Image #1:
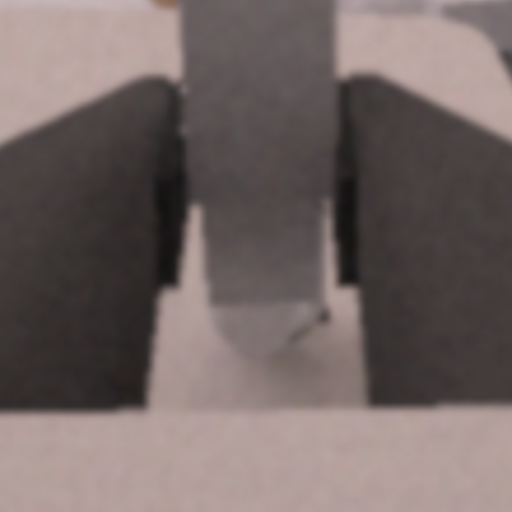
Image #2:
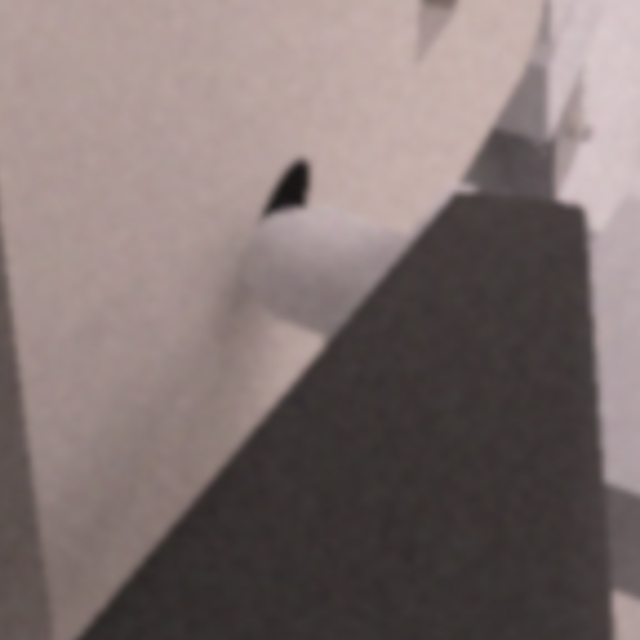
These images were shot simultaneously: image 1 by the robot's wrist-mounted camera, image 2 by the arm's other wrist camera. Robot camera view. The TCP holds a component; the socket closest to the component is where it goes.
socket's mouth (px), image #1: (261, 314)
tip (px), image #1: (257, 334)
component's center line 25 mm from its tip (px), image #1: (250, 73)
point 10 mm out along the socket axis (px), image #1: (268, 207)
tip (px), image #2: (265, 248)
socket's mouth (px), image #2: (282, 217)
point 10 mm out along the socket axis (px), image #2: (415, 254)
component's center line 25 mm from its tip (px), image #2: (591, 365)
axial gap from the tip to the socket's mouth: 0.6 mm
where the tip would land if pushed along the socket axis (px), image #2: (256, 246)
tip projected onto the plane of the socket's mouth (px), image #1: (256, 340)

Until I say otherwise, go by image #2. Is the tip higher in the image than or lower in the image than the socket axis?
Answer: lower

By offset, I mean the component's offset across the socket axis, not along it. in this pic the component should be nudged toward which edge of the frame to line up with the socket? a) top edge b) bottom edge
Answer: a

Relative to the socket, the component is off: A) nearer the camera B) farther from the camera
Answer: A

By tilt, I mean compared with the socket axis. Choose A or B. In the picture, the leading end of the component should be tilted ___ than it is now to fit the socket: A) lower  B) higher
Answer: A

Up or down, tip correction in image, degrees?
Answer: Down 3°

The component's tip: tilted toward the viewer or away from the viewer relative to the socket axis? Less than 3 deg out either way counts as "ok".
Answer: away

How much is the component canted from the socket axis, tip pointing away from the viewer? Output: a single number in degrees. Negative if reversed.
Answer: 10
